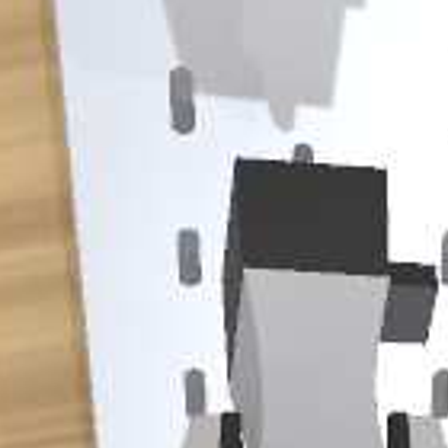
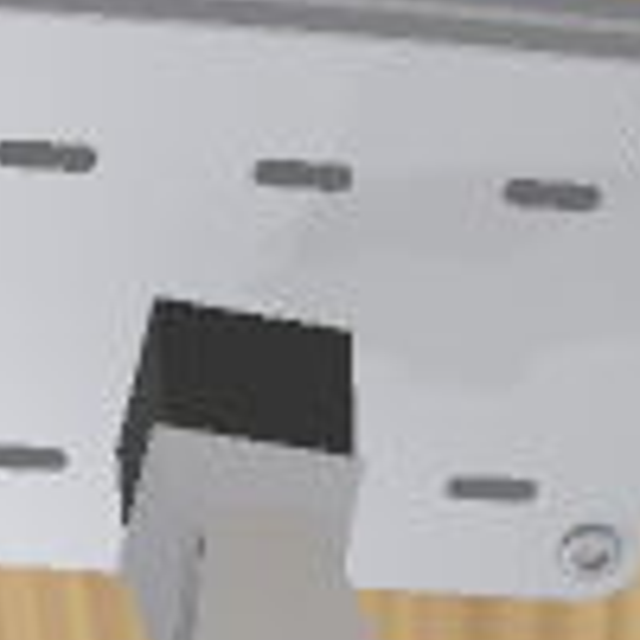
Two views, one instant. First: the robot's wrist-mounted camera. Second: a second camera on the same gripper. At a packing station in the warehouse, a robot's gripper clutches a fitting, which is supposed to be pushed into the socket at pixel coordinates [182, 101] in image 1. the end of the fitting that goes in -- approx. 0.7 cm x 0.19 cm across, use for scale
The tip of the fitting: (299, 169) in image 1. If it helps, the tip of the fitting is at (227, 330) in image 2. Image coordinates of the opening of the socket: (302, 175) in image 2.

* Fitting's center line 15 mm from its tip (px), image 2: (236, 450)
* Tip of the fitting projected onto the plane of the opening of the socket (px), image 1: (299, 141)

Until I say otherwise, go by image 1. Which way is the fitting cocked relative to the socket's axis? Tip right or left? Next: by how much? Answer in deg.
Left, 1°
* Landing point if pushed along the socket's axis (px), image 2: (224, 300)
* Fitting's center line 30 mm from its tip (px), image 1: (310, 407)
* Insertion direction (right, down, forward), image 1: [-0.01, -0.62, 0.79]
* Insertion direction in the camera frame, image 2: [0.02, -0.53, 0.85]

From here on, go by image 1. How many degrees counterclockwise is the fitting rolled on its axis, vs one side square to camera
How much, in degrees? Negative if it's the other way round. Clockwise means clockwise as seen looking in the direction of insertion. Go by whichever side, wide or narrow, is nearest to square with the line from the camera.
-8

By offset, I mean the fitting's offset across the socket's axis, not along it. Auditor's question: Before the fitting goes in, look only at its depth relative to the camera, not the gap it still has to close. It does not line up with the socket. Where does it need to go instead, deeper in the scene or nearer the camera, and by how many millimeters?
Nearer the camera, 3.9 mm

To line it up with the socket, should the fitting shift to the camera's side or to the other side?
the camera's side
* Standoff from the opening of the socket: 0.0043 m
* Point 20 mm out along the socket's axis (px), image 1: (169, 239)

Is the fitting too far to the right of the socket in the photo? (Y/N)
Y

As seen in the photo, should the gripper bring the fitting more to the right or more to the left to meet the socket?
It should bring it more to the left.
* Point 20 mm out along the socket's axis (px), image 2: (329, 317)

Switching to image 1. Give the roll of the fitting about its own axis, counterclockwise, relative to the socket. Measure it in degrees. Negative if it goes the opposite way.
-6

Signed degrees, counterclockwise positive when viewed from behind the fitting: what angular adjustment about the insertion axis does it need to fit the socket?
+6

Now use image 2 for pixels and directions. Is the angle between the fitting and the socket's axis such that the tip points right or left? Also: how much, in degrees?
Right, 1°
